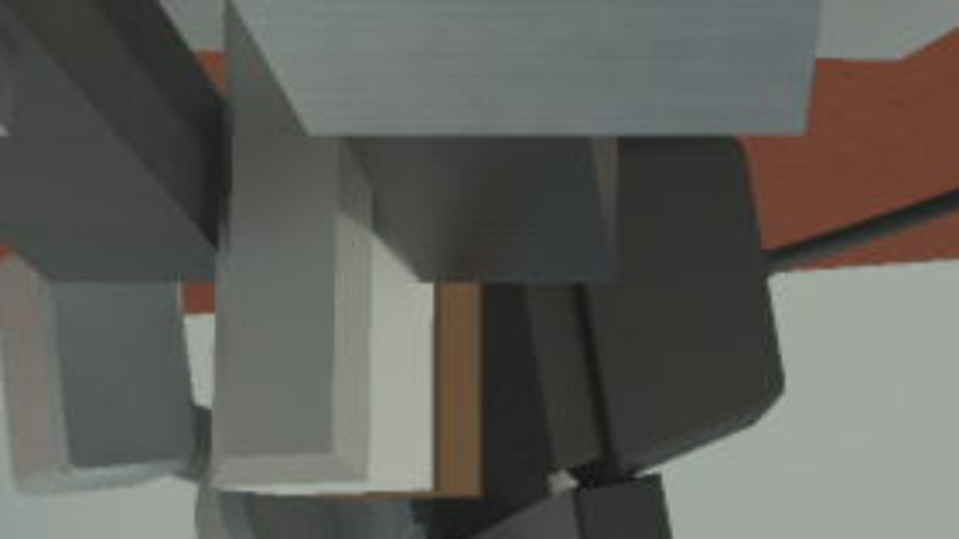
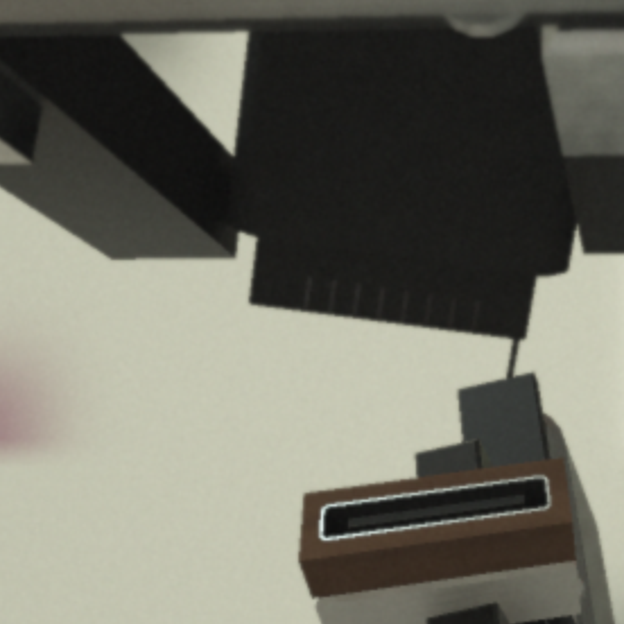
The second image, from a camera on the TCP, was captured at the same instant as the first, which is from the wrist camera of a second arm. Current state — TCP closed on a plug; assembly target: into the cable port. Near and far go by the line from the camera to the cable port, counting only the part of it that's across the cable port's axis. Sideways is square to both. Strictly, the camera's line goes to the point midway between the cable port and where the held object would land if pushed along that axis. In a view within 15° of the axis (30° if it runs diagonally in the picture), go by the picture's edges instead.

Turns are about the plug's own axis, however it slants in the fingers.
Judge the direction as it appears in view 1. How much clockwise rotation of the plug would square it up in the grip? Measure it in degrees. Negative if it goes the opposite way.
-10
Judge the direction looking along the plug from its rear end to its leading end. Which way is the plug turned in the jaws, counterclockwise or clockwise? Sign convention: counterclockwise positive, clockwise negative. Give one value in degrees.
10
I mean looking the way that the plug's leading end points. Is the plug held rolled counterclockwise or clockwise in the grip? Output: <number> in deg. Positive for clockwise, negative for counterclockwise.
-10
